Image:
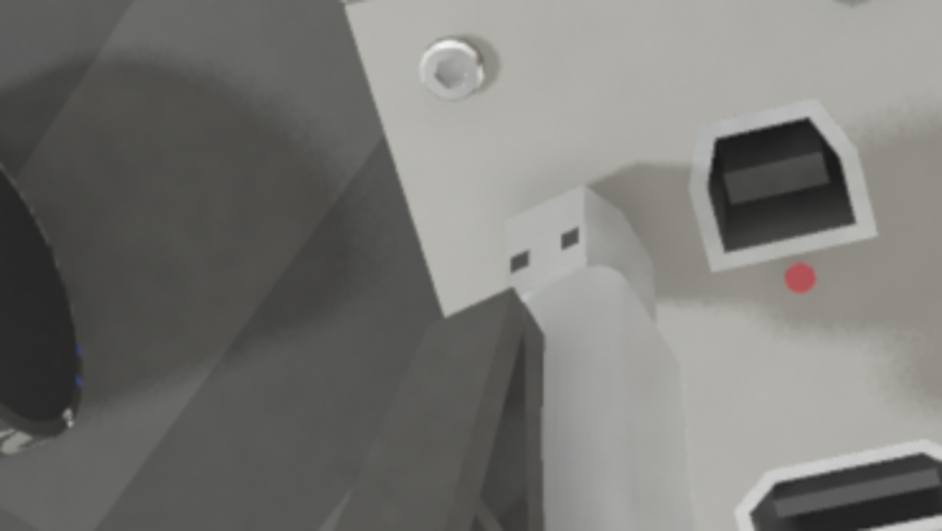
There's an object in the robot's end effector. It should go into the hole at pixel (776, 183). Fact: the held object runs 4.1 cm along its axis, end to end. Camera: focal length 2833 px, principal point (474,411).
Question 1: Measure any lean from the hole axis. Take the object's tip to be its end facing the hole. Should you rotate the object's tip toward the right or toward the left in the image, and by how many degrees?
Toward the right, 4°

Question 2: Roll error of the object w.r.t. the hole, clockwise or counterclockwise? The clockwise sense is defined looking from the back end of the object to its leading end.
counterclockwise

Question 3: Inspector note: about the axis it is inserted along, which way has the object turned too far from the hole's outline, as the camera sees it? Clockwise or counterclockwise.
counterclockwise

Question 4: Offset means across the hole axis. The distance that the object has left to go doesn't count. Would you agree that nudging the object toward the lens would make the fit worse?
No

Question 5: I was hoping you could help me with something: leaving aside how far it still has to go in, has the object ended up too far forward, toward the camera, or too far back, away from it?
back

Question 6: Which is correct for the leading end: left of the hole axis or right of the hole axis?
left

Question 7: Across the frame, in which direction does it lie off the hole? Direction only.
left

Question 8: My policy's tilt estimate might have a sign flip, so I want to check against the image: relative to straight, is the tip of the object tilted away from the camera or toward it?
The tip is tilted toward the camera.

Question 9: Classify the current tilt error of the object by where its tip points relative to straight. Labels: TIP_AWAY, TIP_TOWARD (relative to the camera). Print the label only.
TIP_TOWARD

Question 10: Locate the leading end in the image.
(570,242)

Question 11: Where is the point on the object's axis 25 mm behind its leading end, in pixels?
(578,484)

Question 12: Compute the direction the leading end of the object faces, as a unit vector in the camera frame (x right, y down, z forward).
[0.01, -0.60, 0.80]

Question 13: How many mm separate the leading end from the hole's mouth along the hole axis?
2.2 mm

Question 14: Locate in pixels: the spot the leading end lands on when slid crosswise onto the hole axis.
(776,197)

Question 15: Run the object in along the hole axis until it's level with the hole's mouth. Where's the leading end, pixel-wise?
(572,228)

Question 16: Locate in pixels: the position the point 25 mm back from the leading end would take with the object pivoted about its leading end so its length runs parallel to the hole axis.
(547,432)
